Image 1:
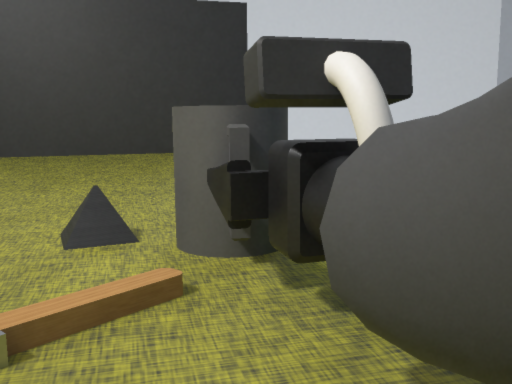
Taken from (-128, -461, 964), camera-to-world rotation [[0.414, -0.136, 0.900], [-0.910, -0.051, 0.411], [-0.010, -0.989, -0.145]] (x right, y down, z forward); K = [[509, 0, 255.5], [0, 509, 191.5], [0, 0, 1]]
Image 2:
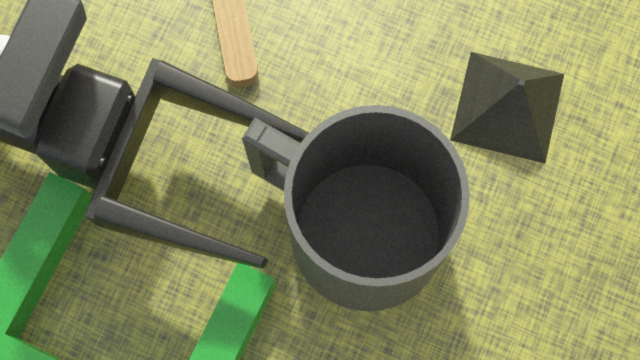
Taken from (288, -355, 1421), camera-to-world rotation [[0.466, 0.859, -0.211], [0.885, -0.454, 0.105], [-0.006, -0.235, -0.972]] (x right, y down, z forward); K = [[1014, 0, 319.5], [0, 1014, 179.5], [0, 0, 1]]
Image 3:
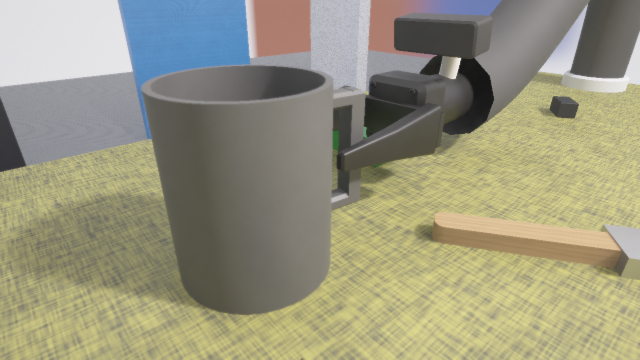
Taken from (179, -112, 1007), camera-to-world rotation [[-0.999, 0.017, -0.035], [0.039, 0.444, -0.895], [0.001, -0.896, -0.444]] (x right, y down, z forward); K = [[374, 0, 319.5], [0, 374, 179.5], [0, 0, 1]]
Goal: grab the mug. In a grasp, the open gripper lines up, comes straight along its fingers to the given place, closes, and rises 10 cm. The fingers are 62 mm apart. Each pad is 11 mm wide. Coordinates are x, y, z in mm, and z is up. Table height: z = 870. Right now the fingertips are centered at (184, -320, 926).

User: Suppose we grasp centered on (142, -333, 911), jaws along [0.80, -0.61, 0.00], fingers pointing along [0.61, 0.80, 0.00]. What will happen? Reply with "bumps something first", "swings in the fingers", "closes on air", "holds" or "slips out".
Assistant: bumps something first
